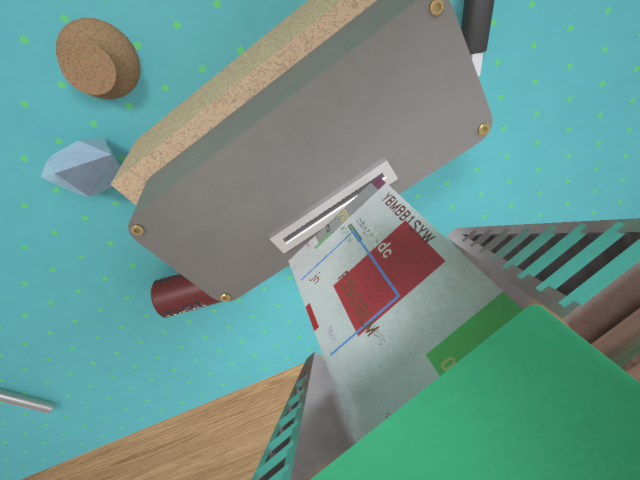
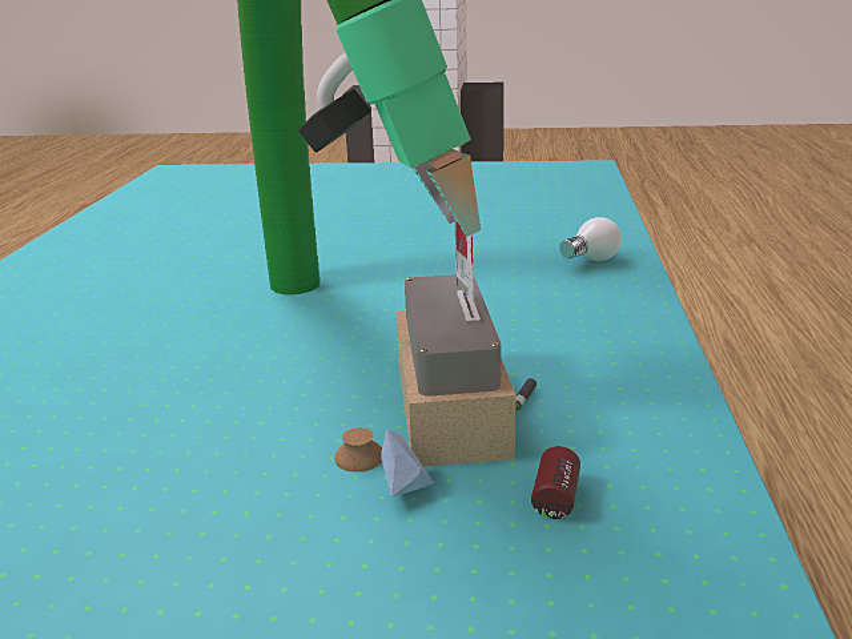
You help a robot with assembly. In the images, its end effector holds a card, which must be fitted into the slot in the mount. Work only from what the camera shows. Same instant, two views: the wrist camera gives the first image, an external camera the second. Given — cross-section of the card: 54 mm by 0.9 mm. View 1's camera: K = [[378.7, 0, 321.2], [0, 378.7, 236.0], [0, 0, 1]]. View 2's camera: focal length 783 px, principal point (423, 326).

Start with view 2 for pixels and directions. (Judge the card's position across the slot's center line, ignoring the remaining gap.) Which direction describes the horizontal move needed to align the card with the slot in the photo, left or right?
Right
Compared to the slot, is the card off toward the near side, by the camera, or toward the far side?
Toward the near side, 1.3 mm.
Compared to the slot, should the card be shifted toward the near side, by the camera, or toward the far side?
Toward the far side, 1.3 mm.
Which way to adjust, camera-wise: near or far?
Far.
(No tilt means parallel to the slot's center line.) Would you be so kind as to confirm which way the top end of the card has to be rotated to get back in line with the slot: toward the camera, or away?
Toward
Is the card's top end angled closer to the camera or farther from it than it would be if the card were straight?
It's angled farther from the camera.
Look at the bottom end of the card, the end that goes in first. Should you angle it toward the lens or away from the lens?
away
